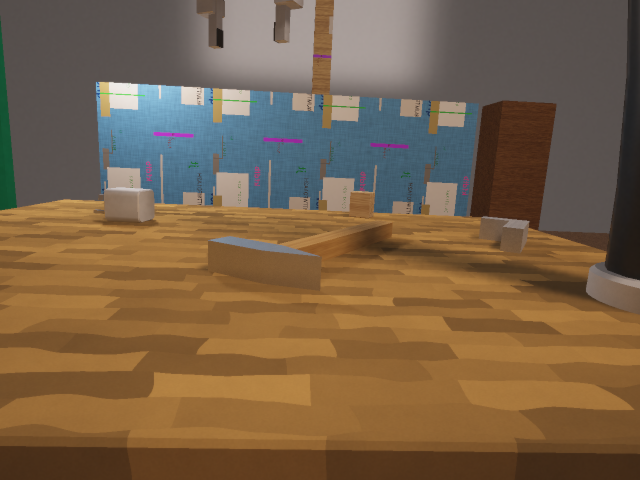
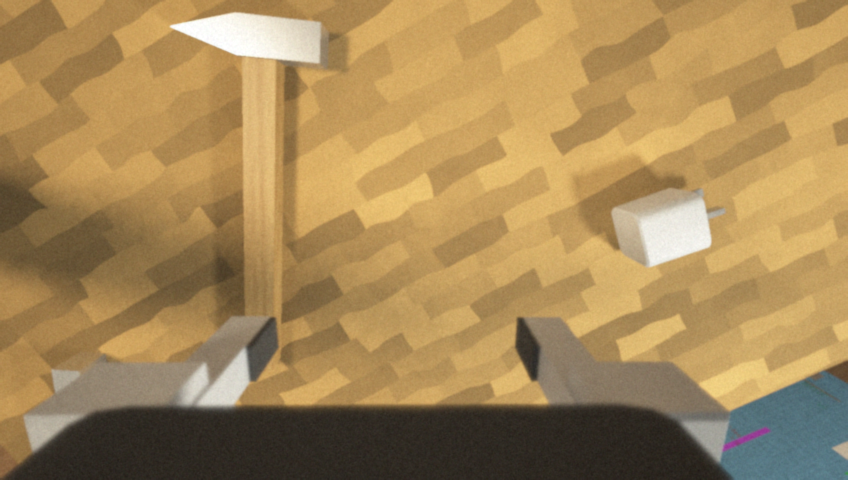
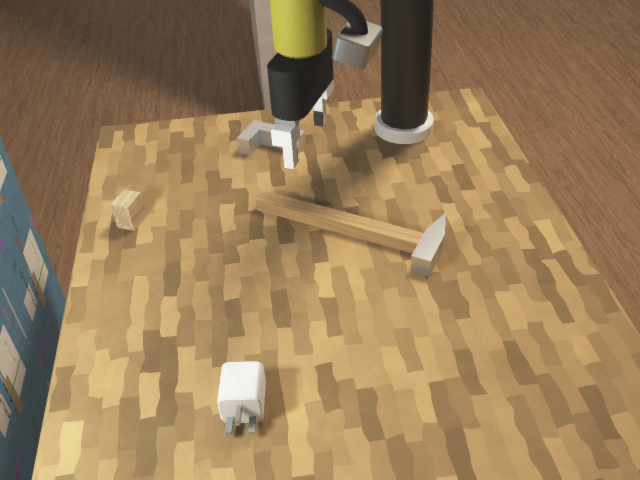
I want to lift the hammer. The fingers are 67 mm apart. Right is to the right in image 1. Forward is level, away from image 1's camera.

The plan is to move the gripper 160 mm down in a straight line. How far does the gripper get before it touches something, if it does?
All the way
